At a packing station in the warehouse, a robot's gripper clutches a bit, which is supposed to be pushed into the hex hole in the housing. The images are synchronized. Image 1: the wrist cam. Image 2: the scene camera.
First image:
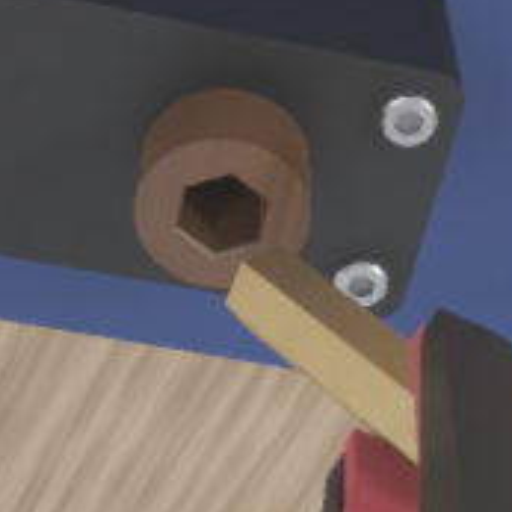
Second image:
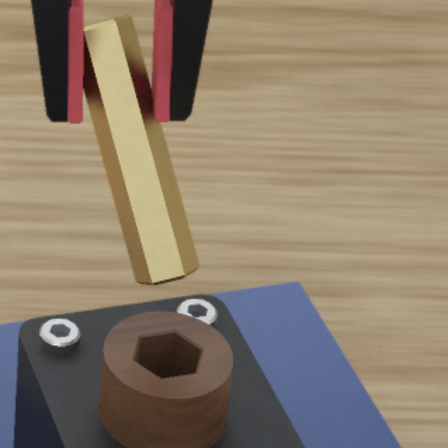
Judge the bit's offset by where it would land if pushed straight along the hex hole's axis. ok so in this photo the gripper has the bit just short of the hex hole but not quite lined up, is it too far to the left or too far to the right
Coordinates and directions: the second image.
too far to the left
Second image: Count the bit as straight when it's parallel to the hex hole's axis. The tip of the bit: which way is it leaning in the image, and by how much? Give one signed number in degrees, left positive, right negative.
-21°
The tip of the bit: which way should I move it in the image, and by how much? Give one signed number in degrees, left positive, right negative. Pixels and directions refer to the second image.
21°
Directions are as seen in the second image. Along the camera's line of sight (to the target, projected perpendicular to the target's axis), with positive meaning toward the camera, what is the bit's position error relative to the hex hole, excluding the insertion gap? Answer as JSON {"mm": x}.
{"mm": -4.3}
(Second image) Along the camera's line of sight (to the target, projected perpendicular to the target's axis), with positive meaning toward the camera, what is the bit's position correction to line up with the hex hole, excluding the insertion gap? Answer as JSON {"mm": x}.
{"mm": 4.3}
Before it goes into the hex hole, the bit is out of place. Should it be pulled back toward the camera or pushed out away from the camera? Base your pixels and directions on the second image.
Pulled back
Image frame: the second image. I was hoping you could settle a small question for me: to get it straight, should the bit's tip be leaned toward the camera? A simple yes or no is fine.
No
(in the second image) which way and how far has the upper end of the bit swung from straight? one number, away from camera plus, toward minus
+28°
